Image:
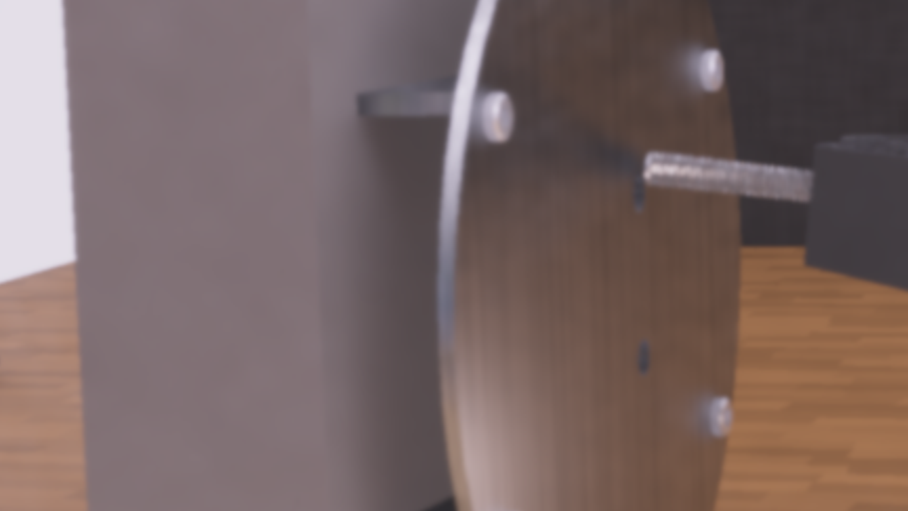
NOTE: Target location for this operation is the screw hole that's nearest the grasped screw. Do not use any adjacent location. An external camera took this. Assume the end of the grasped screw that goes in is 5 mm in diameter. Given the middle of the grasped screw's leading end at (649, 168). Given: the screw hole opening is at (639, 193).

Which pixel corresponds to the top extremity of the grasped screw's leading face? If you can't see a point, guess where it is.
(650, 152)
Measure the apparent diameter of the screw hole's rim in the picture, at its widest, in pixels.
37
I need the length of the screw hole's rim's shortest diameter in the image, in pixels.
12
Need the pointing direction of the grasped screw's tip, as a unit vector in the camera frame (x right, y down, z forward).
[-0.95, -0.11, 0.30]
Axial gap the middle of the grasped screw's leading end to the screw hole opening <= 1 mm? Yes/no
Yes
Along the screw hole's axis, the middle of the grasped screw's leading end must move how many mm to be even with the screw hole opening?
1.0 mm
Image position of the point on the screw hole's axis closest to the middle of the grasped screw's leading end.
(645, 193)
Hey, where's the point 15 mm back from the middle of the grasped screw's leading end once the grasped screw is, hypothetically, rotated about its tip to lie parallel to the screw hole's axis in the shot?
(743, 168)
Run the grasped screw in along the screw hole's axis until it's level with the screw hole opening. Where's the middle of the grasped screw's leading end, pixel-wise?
(643, 168)
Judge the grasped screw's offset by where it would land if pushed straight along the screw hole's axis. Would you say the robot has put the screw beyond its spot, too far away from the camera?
Yes
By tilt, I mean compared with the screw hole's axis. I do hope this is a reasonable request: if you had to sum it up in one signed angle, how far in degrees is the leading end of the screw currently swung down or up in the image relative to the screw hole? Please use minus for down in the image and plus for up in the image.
+6.1°
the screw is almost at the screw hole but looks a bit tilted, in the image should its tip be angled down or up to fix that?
its tip should be angled down.
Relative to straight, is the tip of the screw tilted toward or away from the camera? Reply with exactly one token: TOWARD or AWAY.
TOWARD
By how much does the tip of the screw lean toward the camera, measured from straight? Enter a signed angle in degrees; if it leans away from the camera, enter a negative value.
4.9°
